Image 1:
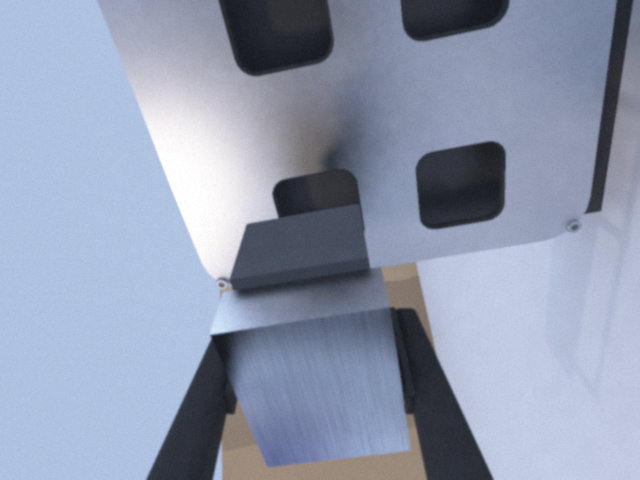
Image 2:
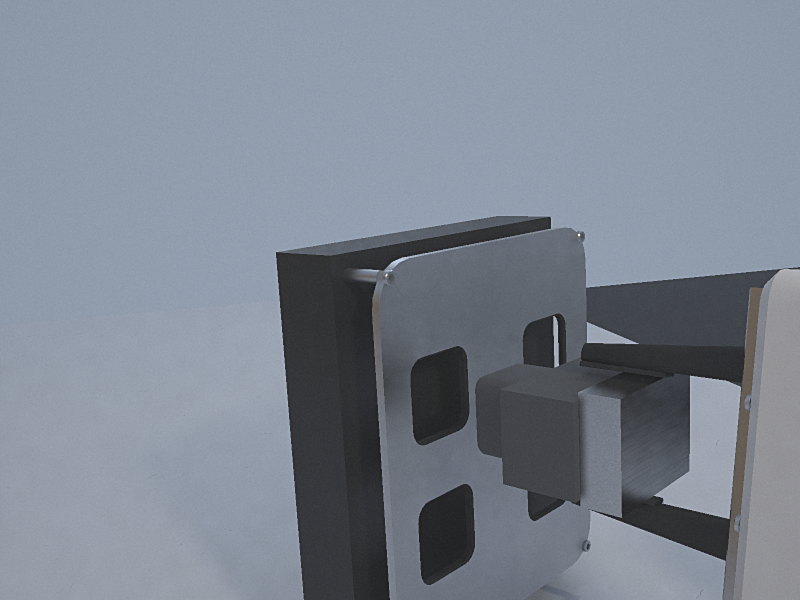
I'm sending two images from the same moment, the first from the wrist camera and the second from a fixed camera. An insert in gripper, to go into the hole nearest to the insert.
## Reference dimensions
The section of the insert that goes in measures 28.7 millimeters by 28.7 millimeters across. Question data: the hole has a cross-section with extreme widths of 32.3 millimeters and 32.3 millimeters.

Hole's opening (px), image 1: (319, 212)
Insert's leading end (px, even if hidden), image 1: (320, 253)
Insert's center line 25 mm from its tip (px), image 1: (320, 298)
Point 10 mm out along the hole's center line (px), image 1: (319, 224)
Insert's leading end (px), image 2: (499, 407)
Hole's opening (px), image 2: (441, 395)
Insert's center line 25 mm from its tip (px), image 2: (558, 418)
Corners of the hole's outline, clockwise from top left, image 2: (411, 363), (465, 345), (468, 424), (415, 446)
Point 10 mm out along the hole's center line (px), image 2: (461, 398)
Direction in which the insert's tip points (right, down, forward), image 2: [-0.74, -0.08, 0.67]
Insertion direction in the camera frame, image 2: [-0.74, -0.08, 0.67]
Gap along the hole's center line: 28.8 mm
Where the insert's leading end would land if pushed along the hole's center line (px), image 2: (438, 395)
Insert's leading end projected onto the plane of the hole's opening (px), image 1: (320, 216)

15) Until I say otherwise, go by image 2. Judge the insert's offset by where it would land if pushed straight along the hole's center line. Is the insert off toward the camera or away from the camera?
toward the camera

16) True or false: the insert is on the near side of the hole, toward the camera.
True

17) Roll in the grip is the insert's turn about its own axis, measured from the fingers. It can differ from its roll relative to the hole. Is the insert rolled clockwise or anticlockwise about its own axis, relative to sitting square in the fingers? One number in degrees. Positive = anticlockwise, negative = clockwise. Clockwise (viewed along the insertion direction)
+11

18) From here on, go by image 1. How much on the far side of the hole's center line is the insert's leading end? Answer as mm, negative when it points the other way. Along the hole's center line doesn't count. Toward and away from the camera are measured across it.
+1.8

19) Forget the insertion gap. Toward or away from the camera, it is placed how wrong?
Too far away from the camera
